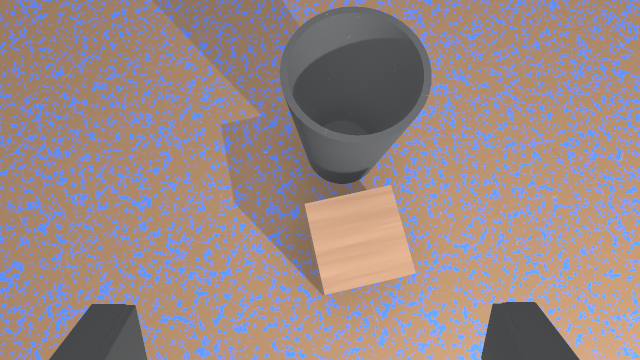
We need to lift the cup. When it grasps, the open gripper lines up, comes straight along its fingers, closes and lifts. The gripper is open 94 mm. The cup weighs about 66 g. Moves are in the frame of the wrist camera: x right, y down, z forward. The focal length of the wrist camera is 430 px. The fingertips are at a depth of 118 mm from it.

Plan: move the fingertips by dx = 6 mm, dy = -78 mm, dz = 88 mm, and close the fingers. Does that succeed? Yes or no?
Yes

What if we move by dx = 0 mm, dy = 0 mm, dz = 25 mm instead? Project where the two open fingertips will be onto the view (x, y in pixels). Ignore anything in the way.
(174, 305) and (456, 304)
